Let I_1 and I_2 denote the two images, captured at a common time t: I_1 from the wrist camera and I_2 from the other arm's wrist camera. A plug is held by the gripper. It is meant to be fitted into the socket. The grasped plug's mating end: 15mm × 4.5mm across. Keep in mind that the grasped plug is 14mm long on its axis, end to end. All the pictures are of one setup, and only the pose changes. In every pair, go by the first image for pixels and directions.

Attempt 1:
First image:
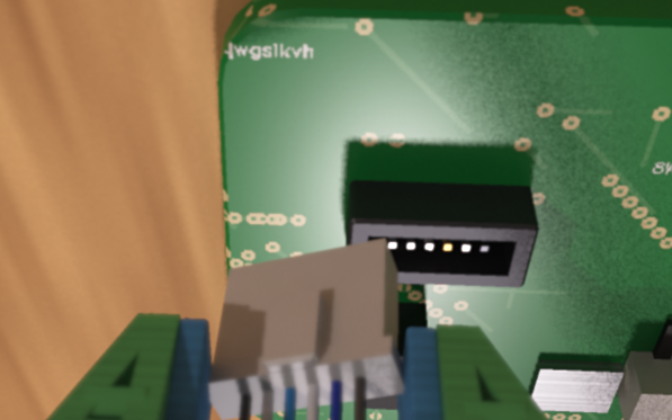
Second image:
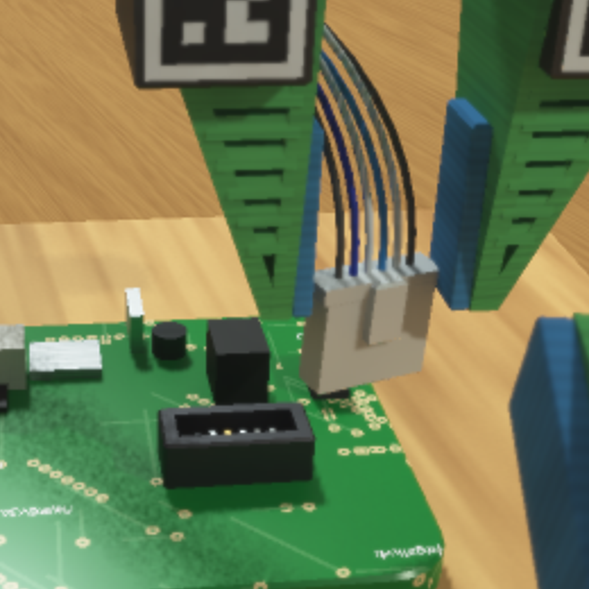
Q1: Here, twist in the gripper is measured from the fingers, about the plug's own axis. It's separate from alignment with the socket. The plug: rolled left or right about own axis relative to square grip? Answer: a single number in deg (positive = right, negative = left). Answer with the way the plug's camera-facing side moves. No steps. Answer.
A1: -20
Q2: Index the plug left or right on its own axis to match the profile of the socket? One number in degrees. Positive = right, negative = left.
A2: 20
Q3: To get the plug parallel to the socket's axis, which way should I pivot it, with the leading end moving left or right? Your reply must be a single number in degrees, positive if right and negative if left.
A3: -2
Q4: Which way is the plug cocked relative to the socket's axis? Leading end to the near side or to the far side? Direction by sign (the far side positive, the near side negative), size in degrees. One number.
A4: 0
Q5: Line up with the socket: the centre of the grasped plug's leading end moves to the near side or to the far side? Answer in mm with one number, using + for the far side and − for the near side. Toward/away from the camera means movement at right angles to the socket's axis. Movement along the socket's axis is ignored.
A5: 11
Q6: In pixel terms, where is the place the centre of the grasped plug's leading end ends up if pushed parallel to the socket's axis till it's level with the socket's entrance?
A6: (316, 185)
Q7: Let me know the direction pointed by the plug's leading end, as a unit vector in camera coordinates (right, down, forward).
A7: [0.08, -0.74, 0.67]

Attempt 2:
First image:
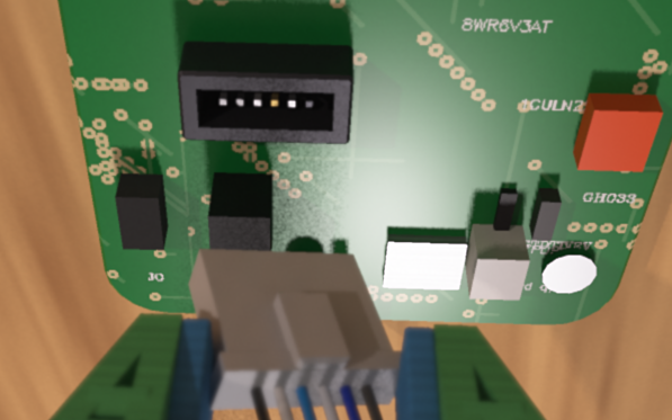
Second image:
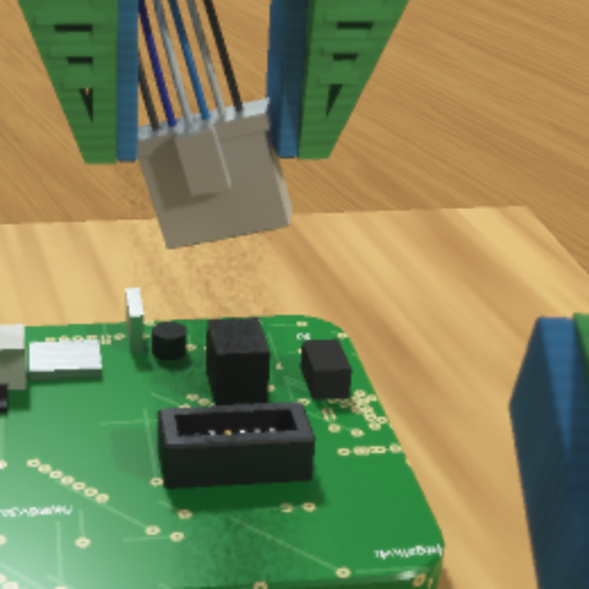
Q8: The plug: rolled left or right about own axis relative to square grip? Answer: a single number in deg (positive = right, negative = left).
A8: 17
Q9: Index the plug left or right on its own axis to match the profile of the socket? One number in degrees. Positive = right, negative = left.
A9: -16
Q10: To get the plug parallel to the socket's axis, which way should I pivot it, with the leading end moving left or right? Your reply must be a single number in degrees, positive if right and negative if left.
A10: 17
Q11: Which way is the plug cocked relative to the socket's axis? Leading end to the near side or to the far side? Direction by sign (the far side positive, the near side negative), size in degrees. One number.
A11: -3
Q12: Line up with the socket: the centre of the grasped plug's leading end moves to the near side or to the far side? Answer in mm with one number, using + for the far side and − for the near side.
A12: 3
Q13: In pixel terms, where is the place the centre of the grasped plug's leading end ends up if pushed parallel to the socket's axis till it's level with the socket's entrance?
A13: (283, 89)
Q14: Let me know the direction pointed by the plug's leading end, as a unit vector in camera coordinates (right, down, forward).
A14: [-0.25, -0.75, 0.62]

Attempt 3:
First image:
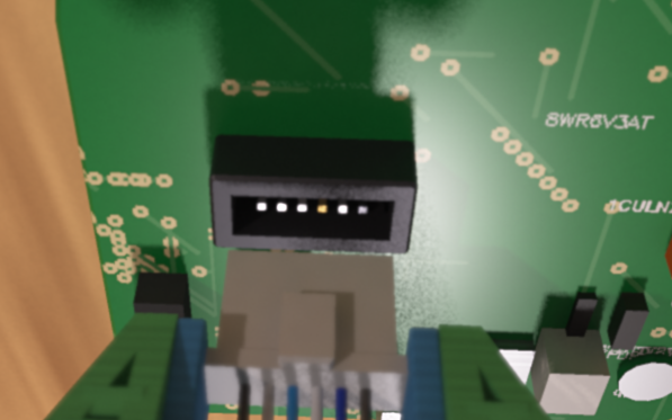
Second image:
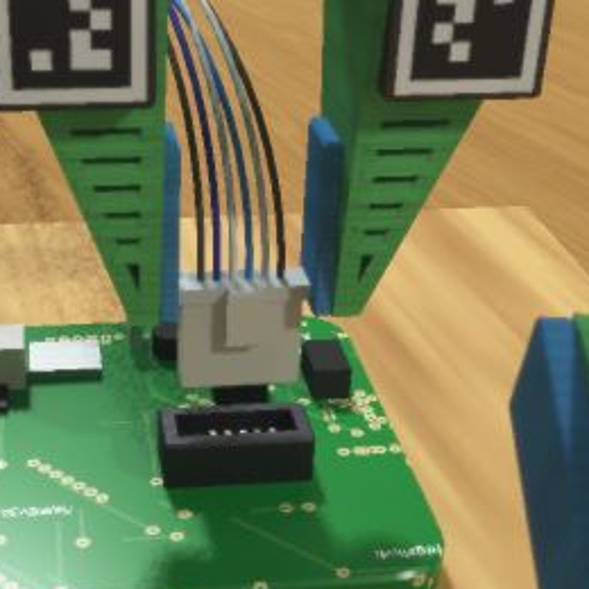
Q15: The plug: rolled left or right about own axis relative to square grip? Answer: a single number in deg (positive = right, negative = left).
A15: 0
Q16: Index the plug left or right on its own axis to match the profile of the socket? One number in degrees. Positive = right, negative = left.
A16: 0
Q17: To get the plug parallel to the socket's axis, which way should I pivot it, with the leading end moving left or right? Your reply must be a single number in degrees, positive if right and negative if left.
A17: 0
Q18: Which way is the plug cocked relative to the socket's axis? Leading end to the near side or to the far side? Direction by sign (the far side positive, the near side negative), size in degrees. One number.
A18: 0
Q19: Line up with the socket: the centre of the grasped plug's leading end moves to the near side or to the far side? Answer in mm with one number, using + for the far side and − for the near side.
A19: 0
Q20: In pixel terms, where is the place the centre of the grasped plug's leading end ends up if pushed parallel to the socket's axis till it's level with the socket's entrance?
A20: (311, 218)
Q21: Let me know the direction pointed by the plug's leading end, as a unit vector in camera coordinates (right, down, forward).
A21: [0.05, -0.74, 0.67]

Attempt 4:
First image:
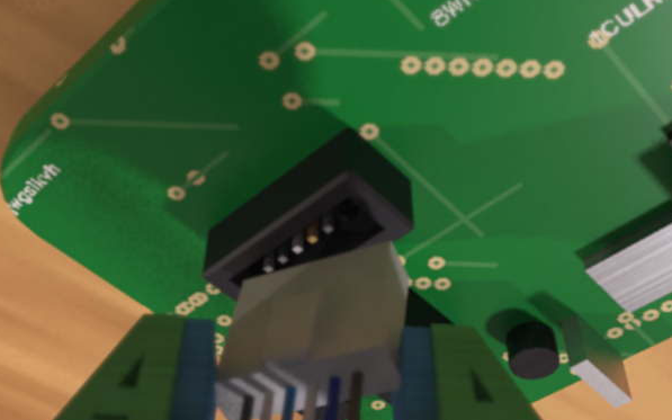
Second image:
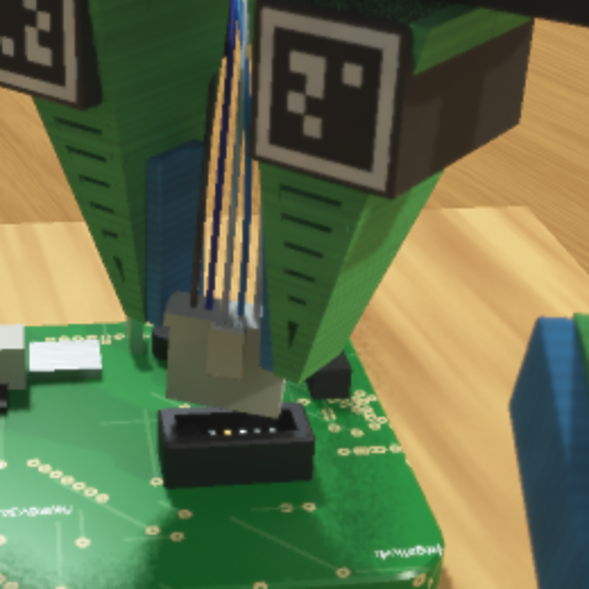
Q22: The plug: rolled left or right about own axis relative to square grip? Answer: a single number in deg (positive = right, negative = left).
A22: -26
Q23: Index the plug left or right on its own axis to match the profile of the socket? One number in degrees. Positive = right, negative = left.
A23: -18
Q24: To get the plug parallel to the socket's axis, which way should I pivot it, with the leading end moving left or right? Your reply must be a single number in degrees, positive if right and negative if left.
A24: -7
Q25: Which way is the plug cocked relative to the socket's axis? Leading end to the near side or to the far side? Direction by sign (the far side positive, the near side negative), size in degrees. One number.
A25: 5
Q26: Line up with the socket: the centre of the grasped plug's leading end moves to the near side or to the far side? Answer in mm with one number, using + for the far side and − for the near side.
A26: 0
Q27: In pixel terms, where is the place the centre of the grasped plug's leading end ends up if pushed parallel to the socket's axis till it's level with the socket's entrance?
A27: (325, 256)
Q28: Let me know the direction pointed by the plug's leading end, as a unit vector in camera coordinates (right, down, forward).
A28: [0.16, -0.67, 0.72]

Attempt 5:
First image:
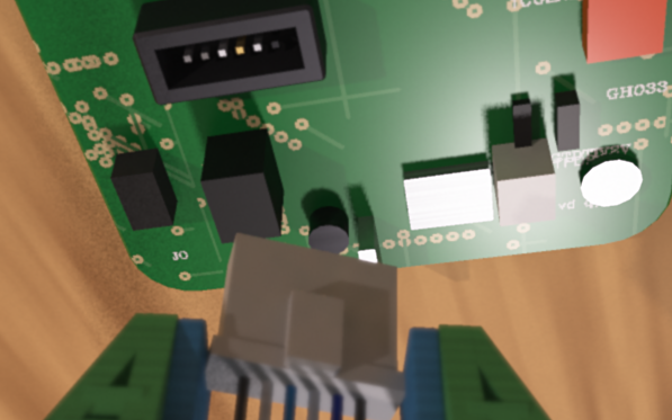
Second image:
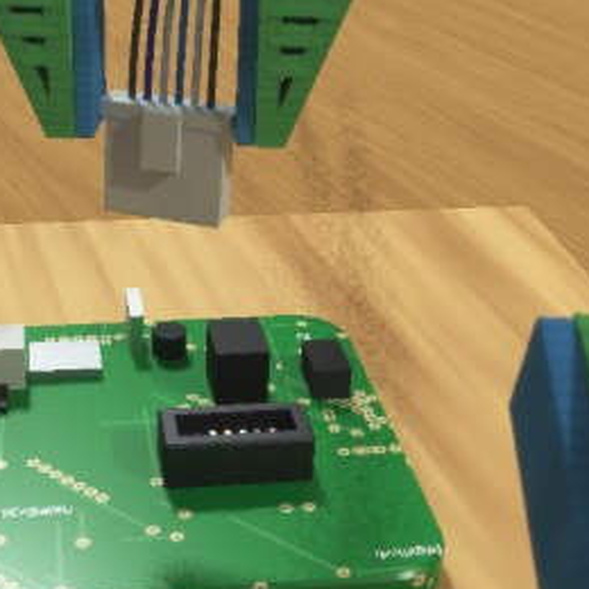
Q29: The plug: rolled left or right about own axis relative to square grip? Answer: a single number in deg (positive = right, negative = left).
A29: 13
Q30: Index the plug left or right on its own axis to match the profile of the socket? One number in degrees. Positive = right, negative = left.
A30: -25
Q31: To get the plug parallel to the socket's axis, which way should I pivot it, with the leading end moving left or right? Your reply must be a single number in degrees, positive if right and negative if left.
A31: -1
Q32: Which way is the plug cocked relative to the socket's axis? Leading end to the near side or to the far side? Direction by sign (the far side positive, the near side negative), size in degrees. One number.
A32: -3
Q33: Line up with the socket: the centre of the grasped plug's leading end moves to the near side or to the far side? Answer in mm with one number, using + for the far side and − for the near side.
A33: -3
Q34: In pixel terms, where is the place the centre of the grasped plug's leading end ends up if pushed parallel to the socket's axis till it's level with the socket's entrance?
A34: (318, 89)
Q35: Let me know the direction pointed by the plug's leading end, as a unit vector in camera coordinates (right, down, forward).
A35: [0.07, -0.78, 0.63]

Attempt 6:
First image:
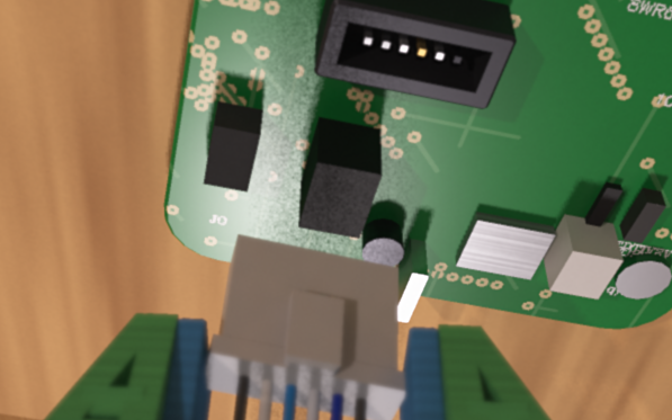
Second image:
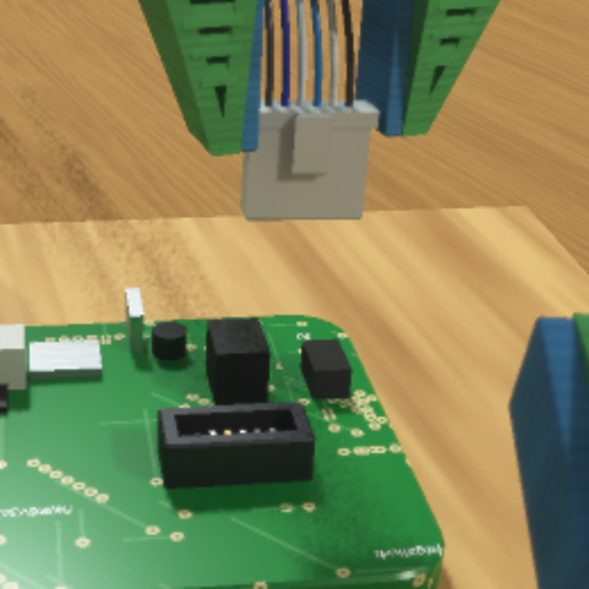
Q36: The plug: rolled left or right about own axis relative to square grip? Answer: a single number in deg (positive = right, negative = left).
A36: 12
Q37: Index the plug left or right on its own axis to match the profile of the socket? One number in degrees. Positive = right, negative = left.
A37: -1
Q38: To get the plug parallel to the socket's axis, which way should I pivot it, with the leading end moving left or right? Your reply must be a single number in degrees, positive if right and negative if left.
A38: -2
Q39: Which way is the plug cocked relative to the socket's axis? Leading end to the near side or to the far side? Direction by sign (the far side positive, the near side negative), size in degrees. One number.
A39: -2
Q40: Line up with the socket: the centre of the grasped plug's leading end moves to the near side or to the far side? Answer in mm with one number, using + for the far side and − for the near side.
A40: -4
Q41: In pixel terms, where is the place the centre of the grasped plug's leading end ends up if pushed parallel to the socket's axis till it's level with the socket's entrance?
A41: (319, 97)
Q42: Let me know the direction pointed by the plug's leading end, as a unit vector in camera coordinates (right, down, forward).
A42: [0.08, -0.77, 0.64]
